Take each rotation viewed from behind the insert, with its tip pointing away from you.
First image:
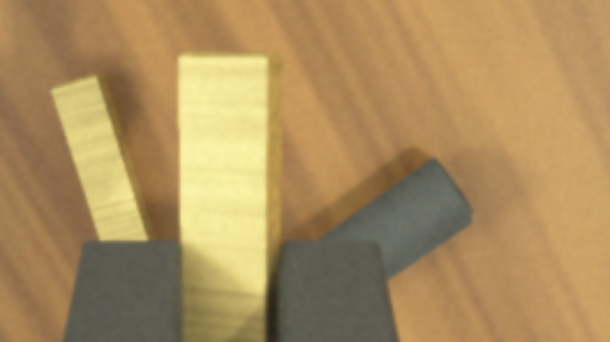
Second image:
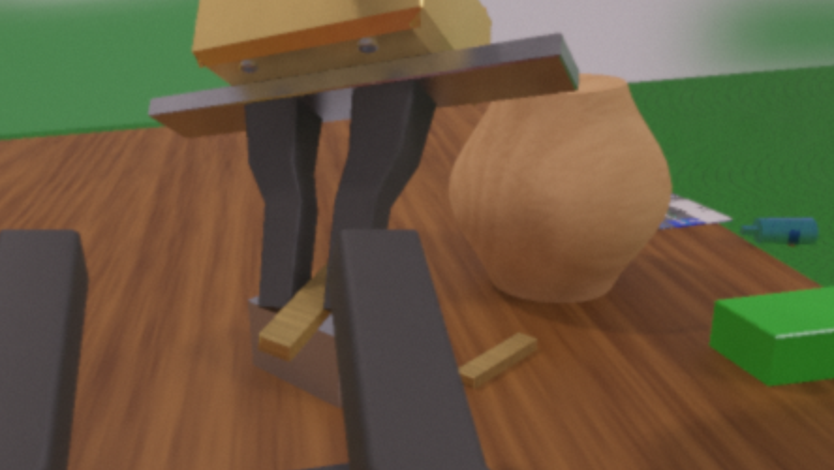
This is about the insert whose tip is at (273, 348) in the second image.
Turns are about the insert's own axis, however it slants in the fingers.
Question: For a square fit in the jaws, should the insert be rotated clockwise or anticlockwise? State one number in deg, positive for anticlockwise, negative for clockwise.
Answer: -19
